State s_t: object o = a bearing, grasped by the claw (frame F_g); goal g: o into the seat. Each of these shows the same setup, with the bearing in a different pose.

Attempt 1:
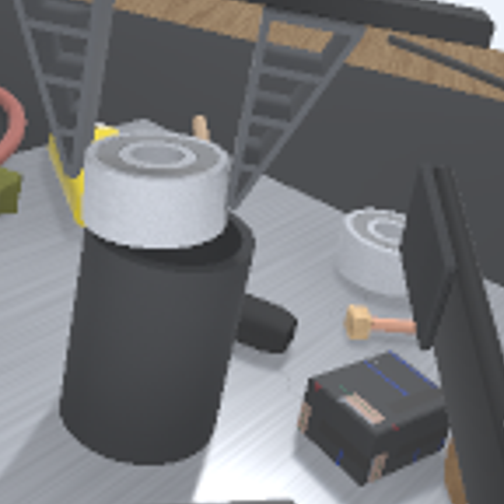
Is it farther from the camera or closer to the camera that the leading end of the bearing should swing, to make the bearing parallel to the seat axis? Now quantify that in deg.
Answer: farther, 3°

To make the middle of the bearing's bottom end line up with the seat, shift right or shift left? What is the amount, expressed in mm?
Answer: right, 4.6 mm

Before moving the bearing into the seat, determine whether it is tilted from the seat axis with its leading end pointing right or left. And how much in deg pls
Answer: right, 6°

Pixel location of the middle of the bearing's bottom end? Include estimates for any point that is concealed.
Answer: [154, 217]

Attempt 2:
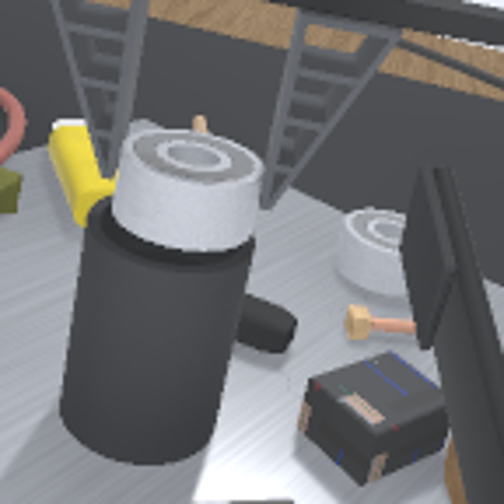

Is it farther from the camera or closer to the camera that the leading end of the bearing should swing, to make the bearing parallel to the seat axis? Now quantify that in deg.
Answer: farther, 2°

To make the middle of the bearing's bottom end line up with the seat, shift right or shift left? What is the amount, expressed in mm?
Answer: left, 2.1 mm

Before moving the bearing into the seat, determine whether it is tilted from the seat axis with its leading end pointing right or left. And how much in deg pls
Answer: 0°

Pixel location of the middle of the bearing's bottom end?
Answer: [182, 217]

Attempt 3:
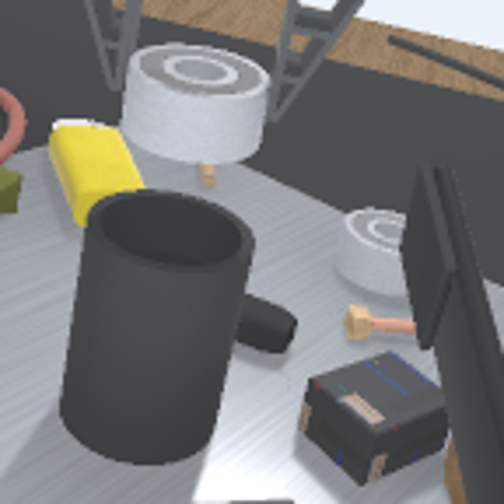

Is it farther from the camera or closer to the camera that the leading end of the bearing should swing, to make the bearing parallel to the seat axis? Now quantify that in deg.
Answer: closer, 3°

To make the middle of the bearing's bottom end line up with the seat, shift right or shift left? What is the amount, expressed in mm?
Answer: left, 0.4 mm

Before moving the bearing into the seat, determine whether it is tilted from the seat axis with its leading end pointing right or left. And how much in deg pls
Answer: right, 1°

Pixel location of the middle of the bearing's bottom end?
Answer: [190, 131]

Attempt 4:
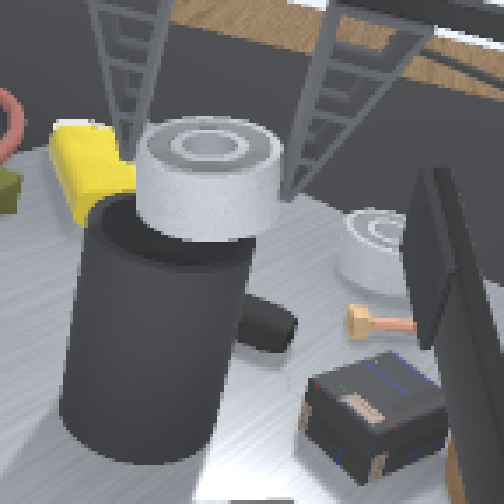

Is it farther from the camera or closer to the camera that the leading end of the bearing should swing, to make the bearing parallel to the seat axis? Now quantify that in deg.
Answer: closer, 3°

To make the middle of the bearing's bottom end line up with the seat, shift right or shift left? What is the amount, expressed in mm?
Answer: left, 7.7 mm

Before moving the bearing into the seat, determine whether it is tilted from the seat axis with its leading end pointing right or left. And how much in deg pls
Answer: right, 9°

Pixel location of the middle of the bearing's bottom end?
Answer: [208, 205]

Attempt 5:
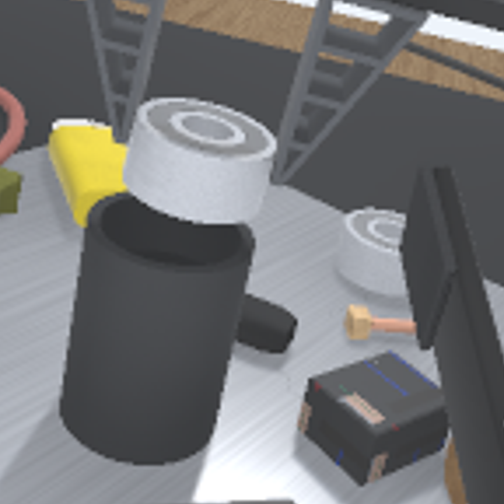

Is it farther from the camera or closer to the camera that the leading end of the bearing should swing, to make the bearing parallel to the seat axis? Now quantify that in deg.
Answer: 0°

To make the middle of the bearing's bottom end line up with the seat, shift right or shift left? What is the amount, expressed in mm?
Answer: left, 3.0 mm

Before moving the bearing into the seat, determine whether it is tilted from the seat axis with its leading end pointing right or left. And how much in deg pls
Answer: left, 4°

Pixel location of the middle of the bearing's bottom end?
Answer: [191, 188]

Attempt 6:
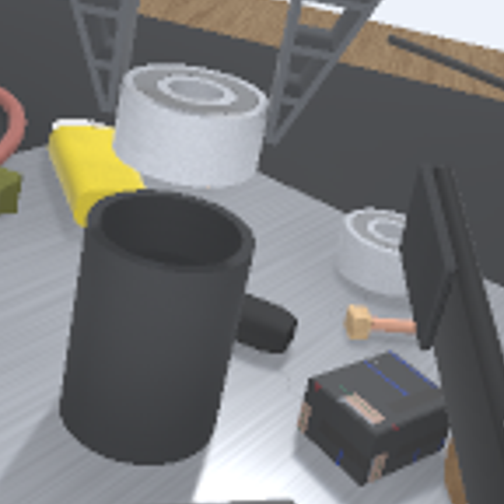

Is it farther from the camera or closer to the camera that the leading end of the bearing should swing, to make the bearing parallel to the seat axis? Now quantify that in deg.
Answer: 0°

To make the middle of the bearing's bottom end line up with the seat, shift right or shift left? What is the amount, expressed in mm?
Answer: 0.0 mm

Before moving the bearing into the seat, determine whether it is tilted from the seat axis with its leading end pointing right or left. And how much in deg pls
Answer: 0°

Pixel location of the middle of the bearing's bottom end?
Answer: [185, 154]

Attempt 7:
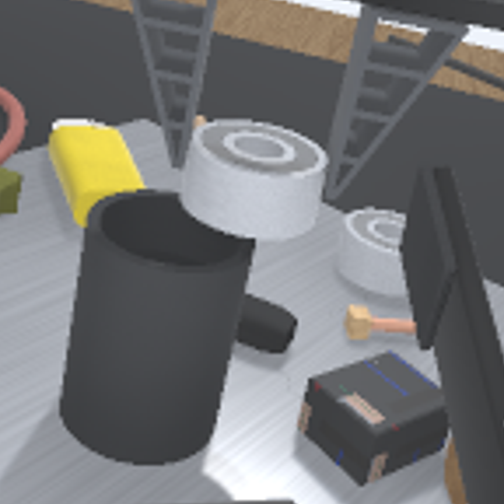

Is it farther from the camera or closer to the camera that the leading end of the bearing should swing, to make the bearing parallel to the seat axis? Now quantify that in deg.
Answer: 0°

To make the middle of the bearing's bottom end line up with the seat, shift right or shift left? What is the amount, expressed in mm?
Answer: left, 17.3 mm

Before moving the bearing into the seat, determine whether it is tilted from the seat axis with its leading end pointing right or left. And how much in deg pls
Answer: 0°

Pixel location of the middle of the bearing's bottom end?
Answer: [247, 205]
